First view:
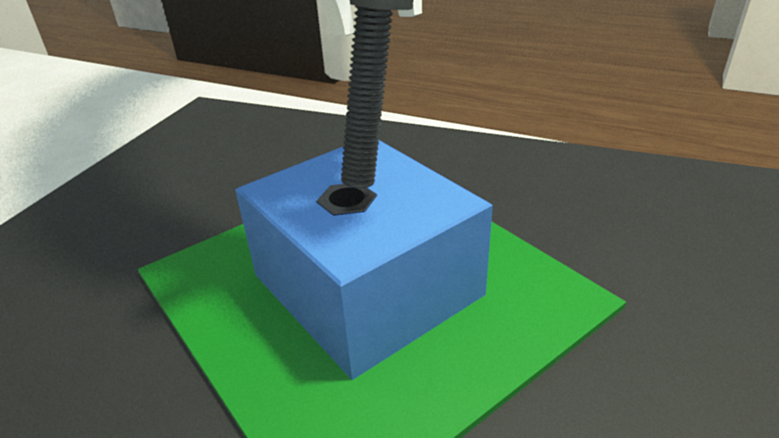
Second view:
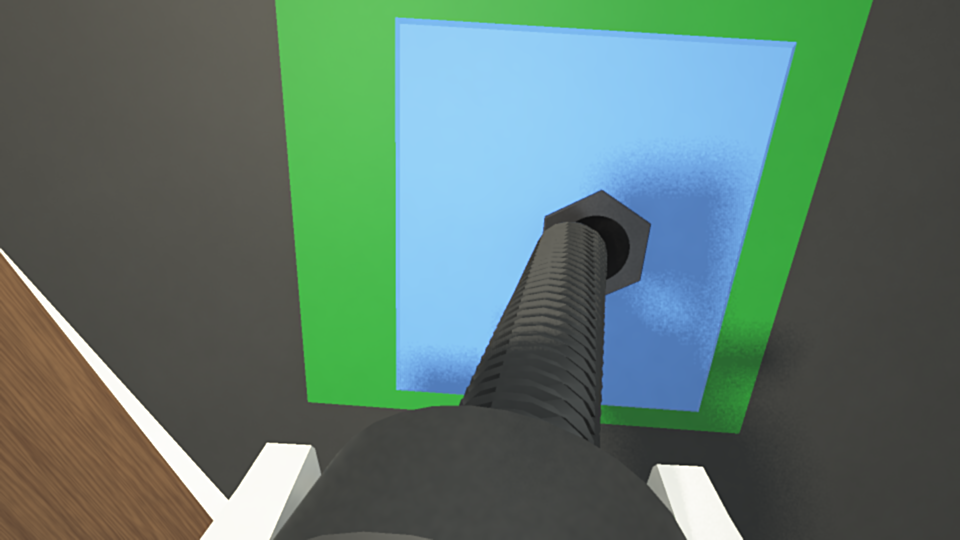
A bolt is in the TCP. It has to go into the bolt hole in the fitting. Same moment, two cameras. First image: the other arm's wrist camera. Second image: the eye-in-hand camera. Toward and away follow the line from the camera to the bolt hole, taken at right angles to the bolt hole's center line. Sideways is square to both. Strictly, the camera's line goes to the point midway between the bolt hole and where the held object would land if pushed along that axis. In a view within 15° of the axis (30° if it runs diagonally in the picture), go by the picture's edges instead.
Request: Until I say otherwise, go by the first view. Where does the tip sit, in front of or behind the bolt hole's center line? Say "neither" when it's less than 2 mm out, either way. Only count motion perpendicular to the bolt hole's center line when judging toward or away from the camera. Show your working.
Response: The first view: tip at [357, 181], bolt hole at [346, 197]
The second view: tip at [570, 254], bolt hole at [593, 250]
Let g be the gap along the axis, d the offset away from the first view's camera, and s the offset to the right in the first view
s ≈ 6.9 mm
In the first view it looks 8.1 mm out along the axis: 0.84 g + 0.54 d - 0.01 s = 8.1
In the second view it looks -6.2 mm across the axis (right is positive): -0.92 d - 0.38 s = -6.2
Solving: g = 7.2 mm, d = 3.9 mm
Answer: Behind
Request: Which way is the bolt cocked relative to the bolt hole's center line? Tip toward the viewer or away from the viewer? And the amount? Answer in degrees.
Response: Toward, 8 degrees
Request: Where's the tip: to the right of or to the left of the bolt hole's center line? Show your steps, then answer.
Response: Tip at [357, 181], bolt hole at [346, 197]
Gap along the axis ≈ 7.2 mm
Pushed straight in, it lands at [358, 192]
Its miss has a component of 12.1 px to the right
Scale that way ≈ 1.75 px/mm
Offset = 12.1 / 1.75 = 6.9 mm
Answer: Right
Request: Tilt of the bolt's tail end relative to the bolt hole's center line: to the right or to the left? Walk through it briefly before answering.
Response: Tip at [357, 181]
50 mm back along its center line: [365, 94]
If it were straight, that would be at [350, 99]
The difference has a component of 16.2 px to the right
At about 1.92 px/mm, that's 16.2 / 1.92 = 8.4 mm
Its tail end leans asin(8.4 / 50) = 10° that way, so its tip points to the left
Answer: Right
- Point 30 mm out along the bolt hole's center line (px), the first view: [341, 150]
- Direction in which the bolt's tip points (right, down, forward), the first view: [-0.11, 0.88, 0.45]
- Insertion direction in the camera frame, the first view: [0.04, 0.81, 0.58]
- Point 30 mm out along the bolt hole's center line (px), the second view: [617, 290]
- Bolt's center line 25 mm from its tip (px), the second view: [561, 290]
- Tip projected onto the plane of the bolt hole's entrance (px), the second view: [566, 246]
